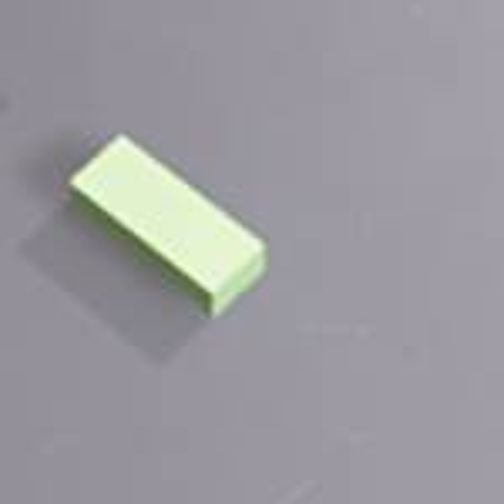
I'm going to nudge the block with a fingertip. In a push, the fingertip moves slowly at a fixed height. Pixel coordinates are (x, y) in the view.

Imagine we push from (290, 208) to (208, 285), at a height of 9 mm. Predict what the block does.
It slides, and turns clockwise by about 40° (seen from above).
